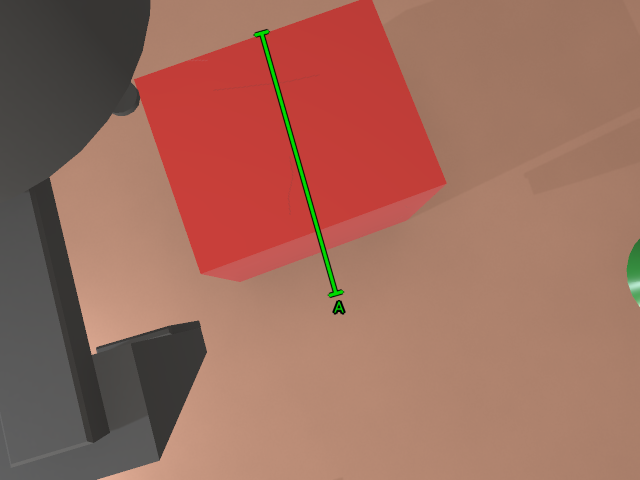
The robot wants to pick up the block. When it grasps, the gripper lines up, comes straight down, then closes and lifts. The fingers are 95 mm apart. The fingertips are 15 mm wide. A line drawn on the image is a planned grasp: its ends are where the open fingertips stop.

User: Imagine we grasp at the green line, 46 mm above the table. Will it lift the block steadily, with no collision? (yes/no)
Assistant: yes
